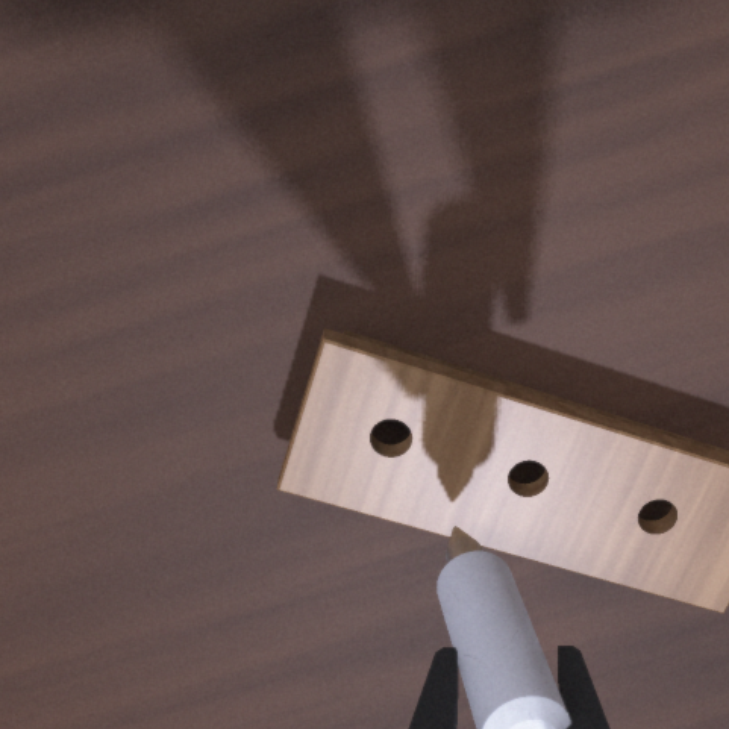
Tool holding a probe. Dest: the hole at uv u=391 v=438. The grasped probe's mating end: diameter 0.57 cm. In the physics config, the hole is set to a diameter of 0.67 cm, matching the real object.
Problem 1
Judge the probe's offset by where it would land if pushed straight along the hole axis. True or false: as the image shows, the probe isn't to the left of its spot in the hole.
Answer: True
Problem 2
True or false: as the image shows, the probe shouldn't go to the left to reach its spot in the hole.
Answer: False
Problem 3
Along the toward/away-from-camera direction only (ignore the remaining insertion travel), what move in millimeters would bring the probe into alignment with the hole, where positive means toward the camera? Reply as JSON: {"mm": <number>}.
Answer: {"mm": 13.9}
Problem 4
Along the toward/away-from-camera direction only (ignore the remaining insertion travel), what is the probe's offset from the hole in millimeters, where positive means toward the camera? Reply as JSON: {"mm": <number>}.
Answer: {"mm": -13.9}
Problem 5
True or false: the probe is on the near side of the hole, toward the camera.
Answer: False
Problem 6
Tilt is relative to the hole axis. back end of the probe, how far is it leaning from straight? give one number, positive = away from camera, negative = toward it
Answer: -3°
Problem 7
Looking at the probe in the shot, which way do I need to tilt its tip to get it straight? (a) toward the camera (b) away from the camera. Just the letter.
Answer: a
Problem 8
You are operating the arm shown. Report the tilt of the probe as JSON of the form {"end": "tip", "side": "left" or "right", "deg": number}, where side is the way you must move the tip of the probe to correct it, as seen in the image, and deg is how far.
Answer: {"end": "tip", "side": "right", "deg": 7}
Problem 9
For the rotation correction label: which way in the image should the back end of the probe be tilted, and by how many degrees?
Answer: Left, 7°
